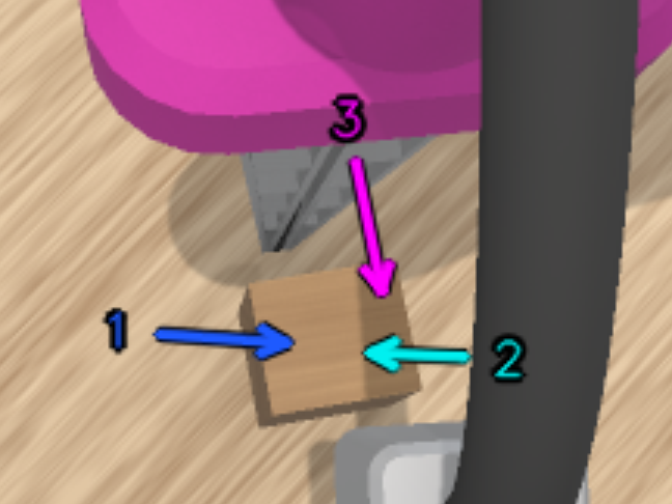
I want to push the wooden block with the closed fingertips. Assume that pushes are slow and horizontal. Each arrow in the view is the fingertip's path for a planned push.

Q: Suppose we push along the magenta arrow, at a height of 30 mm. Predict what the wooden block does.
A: It slides, and turns clockwise by about 15° (seen from above).
